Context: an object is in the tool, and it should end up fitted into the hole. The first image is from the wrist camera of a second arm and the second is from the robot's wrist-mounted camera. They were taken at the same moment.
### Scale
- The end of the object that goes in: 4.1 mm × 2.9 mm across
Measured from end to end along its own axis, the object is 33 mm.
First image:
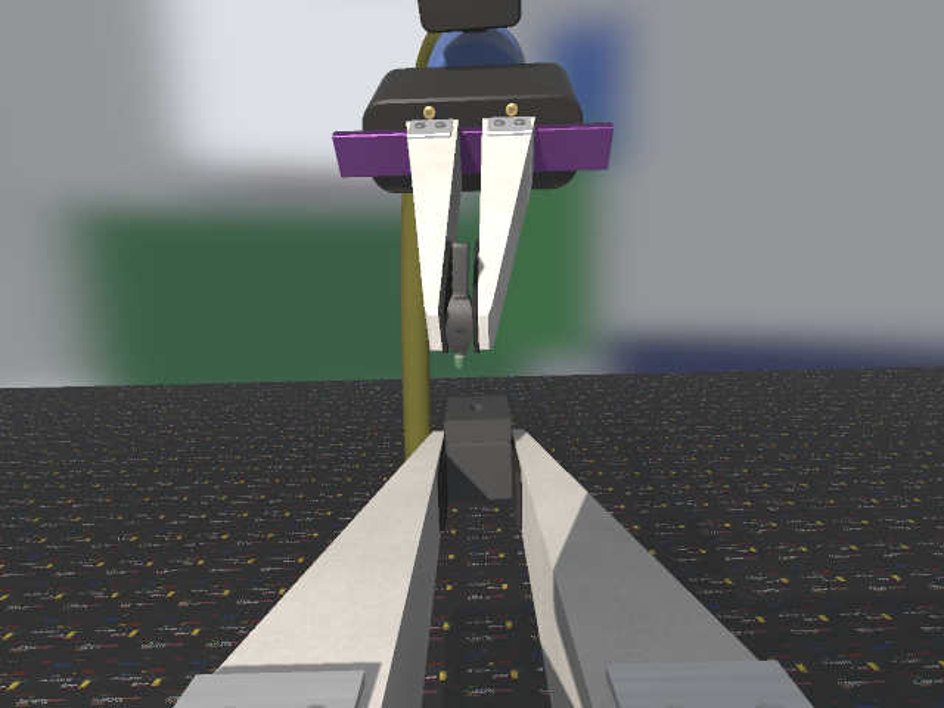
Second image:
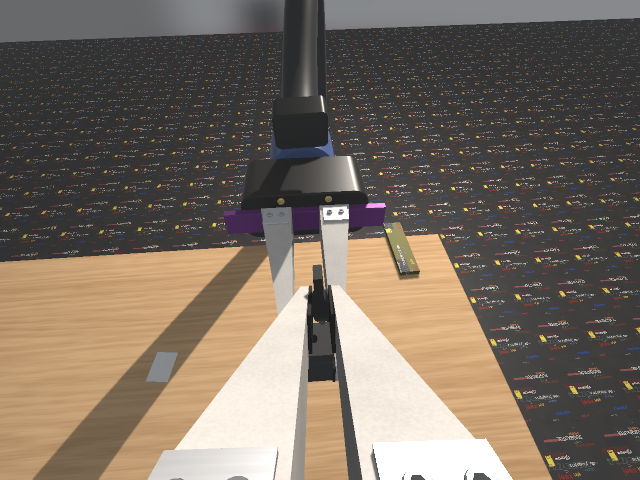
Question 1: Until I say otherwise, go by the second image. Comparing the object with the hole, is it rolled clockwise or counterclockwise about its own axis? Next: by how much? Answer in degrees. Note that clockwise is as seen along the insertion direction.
Hard to tell from this view: somewhere between 24.0° clockwise and 8.0° counterclockwise. A closer look or another angle would help.
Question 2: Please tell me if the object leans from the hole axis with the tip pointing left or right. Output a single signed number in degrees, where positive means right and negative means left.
2.8
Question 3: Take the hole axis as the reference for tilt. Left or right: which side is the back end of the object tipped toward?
Left
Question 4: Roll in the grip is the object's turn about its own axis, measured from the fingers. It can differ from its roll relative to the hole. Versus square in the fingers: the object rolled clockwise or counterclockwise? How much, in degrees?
Hard to tell from this view: somewhere between 11.0° clockwise and 21.0° counterclockwise. I'd look again from closer, or from another side.
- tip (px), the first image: (459, 368)
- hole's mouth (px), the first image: (477, 407)
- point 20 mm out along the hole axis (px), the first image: (475, 336)
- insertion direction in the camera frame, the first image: [0.03, 0.97, 0.25]
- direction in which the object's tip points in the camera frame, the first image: [-0.02, 0.97, 0.25]
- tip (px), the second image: (322, 323)
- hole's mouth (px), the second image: (313, 338)
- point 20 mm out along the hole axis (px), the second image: (312, 311)
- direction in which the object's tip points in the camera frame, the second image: [0.06, 0.78, 0.63]
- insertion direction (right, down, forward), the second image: [0.02, 0.78, 0.63]
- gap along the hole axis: 11.4 mm
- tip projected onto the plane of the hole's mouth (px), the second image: (322, 338)
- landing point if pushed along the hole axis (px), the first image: (461, 407)
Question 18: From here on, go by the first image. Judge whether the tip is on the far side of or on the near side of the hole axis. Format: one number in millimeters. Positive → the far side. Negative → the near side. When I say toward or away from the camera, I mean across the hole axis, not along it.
0.1
